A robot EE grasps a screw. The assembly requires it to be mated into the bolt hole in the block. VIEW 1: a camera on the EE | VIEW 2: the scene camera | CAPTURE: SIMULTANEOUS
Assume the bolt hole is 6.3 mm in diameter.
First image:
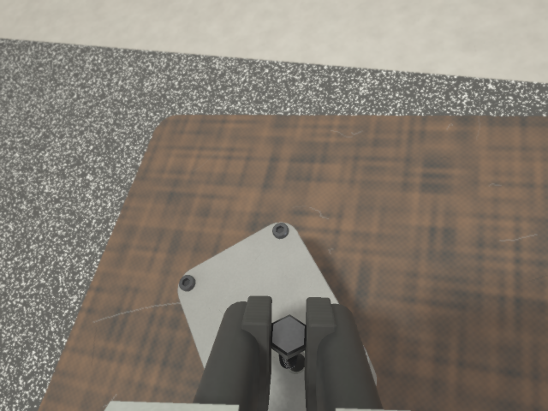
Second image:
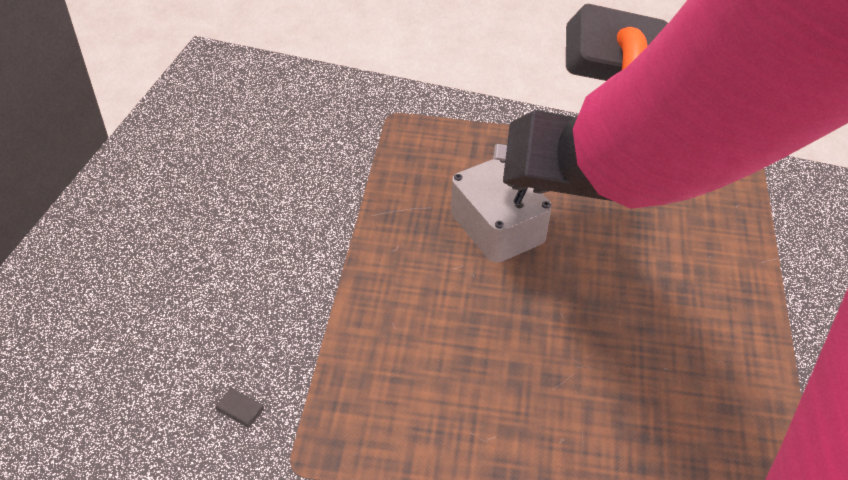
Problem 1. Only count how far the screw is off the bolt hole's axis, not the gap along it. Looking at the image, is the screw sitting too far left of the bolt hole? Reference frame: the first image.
Yes

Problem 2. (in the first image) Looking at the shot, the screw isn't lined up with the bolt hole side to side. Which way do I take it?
Right

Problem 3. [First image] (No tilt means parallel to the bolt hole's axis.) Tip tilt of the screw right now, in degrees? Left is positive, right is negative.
+14°

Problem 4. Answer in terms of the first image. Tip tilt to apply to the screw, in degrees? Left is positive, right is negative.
-14°

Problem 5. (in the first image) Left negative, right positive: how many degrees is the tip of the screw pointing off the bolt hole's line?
-14°
